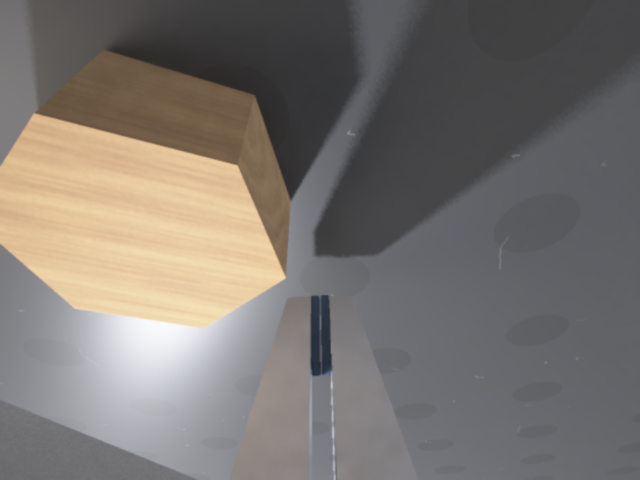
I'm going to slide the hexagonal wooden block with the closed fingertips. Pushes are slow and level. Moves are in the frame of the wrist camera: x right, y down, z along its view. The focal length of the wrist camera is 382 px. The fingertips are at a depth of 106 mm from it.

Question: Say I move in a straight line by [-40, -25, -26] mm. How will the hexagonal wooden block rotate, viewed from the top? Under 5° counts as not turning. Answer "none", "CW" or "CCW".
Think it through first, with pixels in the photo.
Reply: The push goes from [320, 302] to [127, 202].
In the photo, it goes mostly left.
The center of mass is at [160, 207]. Projected to the push's height, it's at [162, 201].
The push's line passes below the center of mass.
Pushing left, below the center of mass, turns it clockwise.
Answer: CW
